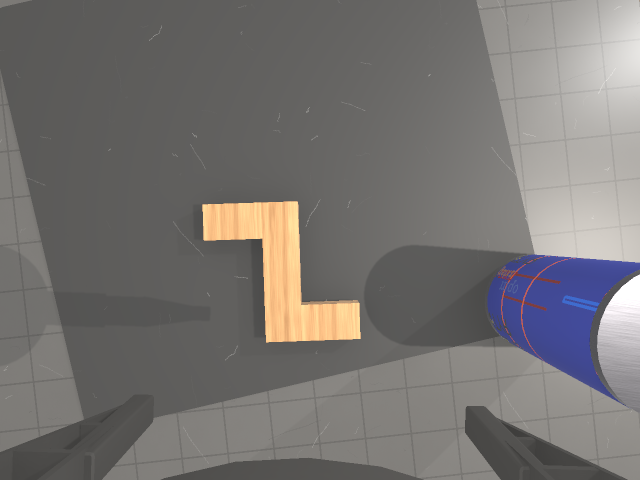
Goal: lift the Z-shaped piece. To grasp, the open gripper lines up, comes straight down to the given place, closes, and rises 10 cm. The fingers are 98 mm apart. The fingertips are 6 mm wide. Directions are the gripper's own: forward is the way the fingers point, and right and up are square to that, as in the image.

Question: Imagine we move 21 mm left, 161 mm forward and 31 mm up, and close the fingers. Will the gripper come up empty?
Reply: No.

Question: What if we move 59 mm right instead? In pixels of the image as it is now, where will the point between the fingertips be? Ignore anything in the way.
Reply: (496, 420)

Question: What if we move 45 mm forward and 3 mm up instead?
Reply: (311, 362)

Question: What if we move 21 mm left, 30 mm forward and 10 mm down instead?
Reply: (255, 406)

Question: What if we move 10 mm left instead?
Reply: (276, 413)
